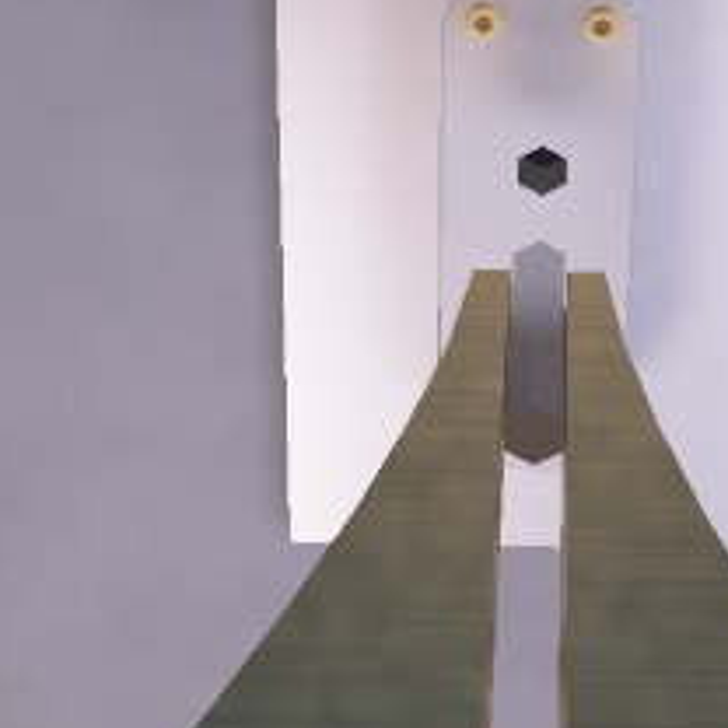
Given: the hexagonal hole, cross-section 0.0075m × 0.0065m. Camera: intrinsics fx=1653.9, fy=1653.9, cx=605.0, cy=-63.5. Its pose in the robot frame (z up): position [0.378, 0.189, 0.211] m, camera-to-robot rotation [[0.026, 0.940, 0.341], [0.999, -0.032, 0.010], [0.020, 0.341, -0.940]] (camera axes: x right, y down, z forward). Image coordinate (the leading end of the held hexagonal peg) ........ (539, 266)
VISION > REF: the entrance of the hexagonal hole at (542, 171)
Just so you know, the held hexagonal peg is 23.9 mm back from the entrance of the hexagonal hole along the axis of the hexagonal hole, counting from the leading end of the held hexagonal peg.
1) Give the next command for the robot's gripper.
It's lined up and straight, so slide it straight in.
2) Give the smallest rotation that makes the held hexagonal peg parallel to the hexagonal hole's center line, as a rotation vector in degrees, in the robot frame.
[0, 0, 0]
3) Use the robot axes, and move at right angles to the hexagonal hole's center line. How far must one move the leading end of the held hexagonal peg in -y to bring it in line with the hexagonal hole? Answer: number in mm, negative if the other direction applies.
0
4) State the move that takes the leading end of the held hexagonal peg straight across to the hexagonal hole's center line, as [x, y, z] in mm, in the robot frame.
[0.0, 0.0, 0.0]
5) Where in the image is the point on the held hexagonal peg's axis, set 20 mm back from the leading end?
(536, 364)
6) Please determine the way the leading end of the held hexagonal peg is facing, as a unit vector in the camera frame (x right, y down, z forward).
[-0.02, -0.34, 0.94]
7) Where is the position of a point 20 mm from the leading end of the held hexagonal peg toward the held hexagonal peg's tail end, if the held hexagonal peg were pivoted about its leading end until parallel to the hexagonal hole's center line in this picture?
(535, 364)
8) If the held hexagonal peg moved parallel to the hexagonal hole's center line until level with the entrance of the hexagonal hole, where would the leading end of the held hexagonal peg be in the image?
(542, 171)
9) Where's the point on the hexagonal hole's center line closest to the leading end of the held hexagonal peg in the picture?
(539, 266)
